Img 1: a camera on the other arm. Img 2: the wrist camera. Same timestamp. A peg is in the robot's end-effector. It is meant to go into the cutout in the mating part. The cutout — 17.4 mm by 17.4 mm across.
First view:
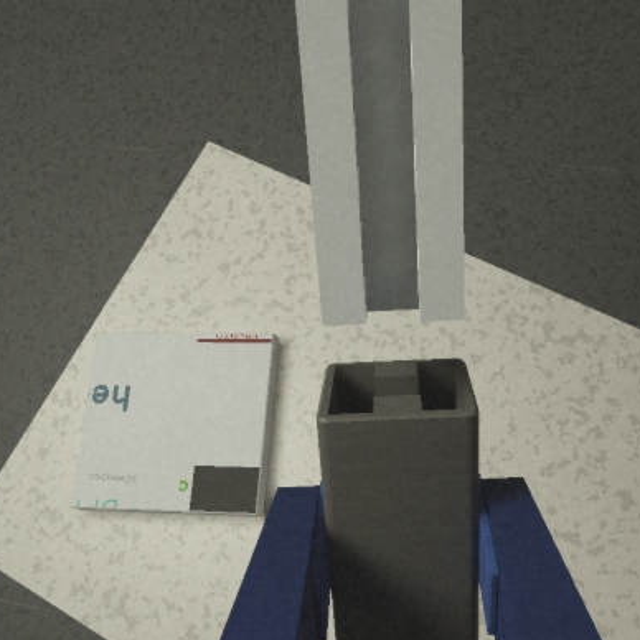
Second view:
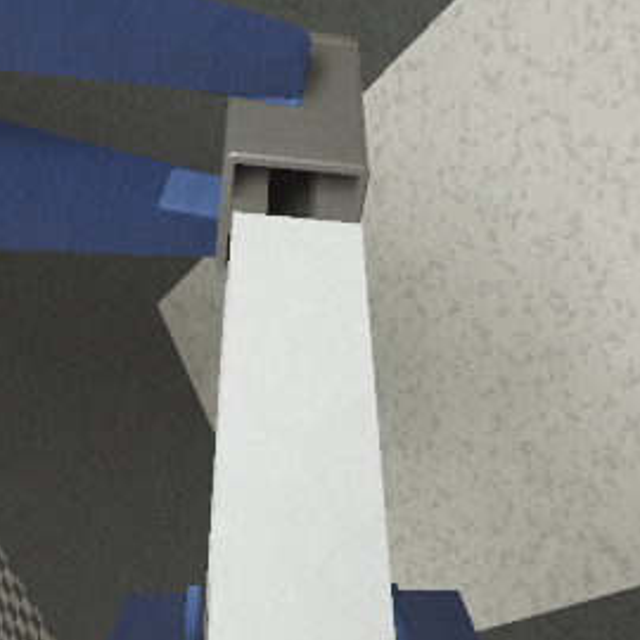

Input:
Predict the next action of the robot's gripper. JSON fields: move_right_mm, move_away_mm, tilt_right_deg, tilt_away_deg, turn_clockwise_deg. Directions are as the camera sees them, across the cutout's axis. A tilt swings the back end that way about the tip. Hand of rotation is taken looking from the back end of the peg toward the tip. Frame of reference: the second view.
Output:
{"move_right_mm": 0.0, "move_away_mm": 0.0, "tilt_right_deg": 0, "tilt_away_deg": 0, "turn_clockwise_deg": 0}

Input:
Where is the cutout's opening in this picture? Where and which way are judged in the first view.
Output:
(396, 385)

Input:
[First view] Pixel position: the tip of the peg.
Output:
(392, 303)

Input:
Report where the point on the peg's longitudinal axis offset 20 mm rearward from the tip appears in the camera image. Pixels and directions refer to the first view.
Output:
(385, 140)

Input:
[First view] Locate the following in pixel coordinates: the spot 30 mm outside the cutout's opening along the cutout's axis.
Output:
(386, 153)

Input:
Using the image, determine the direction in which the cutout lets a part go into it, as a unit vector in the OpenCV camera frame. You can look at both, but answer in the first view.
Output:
[0.04, 0.92, 0.39]

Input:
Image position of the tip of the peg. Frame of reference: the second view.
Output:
(290, 270)

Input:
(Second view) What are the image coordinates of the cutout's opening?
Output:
(289, 221)

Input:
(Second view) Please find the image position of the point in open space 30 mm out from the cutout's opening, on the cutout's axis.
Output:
(290, 360)

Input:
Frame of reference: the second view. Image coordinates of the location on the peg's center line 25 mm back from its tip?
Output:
(290, 395)

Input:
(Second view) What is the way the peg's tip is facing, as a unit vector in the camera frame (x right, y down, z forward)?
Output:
[0.00, -0.72, 0.70]

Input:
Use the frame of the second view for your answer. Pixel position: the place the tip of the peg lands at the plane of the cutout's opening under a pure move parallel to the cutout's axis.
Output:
(290, 221)

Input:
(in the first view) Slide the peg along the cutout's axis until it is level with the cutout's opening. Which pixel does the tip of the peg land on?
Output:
(396, 385)
